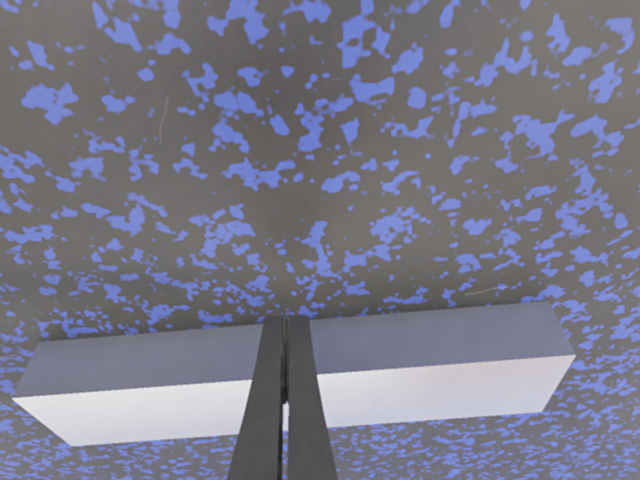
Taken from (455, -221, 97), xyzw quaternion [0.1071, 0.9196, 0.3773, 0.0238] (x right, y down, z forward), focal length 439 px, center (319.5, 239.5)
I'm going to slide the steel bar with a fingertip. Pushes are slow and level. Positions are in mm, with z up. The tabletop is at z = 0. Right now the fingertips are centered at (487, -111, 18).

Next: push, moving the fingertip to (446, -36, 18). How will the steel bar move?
It slides, and turns clockwise by about 25° (seen from above).
